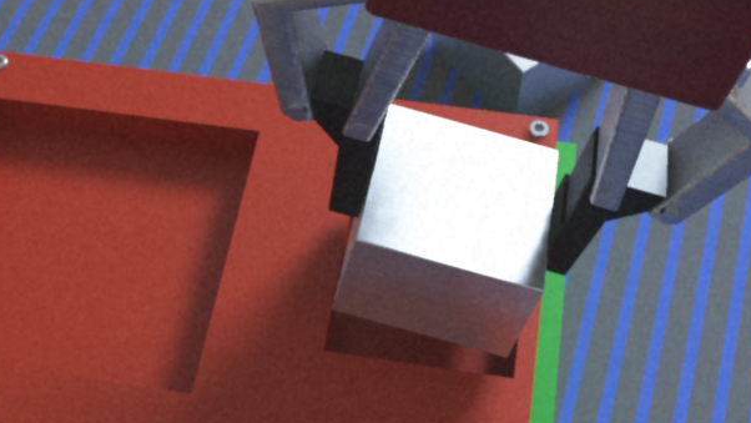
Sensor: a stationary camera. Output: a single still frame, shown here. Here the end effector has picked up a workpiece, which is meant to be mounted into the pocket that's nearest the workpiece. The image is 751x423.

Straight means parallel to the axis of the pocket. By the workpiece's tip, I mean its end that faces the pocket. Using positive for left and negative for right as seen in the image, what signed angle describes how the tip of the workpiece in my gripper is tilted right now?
11.7°

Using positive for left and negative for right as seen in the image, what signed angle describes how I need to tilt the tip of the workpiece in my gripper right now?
-11.7°

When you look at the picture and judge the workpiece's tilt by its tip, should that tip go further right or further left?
The tip should go further right.

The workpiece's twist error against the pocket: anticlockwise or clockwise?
The twist error is clockwise.

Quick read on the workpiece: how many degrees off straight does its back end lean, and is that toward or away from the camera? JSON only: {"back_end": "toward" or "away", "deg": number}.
{"back_end": "away", "deg": 6.4}

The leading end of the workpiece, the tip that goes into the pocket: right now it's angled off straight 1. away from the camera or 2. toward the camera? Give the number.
2

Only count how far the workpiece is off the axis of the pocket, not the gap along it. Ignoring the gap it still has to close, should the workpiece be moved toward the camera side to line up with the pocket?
Yes

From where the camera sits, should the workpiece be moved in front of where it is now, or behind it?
in front

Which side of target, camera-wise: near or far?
Far.
